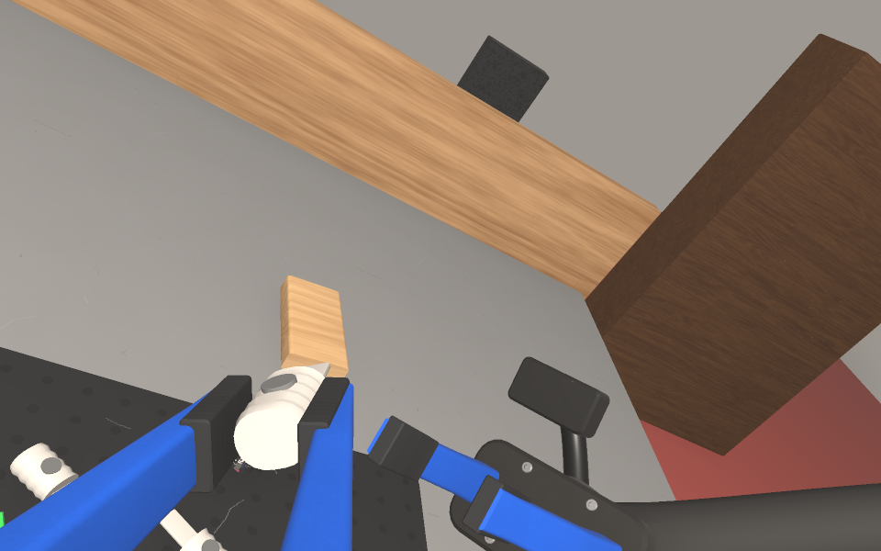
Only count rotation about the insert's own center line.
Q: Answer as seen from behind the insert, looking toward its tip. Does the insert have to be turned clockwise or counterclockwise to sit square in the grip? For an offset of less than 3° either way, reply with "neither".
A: Clockwise
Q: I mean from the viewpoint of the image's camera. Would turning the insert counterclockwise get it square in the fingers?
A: No
